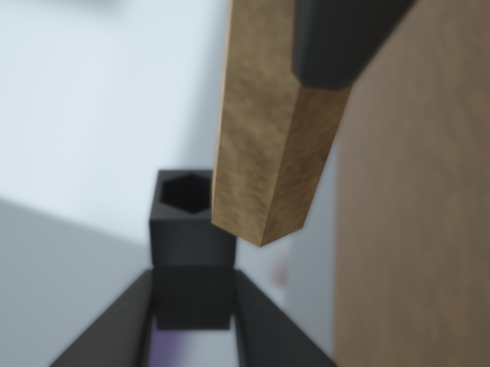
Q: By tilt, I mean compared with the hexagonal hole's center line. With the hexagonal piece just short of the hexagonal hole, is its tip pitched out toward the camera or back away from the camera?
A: Back away from the camera
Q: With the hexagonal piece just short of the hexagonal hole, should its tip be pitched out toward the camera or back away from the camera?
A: Out toward the camera
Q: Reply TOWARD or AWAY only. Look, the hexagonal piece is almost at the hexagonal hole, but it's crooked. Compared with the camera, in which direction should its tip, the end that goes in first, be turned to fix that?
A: TOWARD
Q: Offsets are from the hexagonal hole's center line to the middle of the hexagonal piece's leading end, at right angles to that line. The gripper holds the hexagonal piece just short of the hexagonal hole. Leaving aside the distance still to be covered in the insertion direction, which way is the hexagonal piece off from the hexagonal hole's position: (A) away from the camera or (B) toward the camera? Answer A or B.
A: B
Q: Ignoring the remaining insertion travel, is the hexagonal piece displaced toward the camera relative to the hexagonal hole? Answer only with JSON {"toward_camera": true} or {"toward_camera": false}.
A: {"toward_camera": true}
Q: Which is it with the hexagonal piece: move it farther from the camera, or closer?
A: Move it farther from the camera, 21.8 mm.
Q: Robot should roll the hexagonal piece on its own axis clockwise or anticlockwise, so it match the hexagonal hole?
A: anticlockwise
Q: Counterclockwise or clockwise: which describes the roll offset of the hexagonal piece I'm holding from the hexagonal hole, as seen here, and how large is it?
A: Clockwise, 3°.
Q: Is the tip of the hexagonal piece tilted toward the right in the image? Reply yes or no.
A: no
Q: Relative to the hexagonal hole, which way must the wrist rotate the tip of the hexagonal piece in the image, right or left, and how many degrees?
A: Right, 3 degrees
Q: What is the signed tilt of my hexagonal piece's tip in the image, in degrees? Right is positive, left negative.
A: -3°
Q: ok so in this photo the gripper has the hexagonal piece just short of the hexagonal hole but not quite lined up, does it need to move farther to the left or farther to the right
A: farther to the left
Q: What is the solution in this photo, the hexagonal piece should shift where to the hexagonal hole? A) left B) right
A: A
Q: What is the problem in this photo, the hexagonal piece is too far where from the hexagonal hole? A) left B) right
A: B
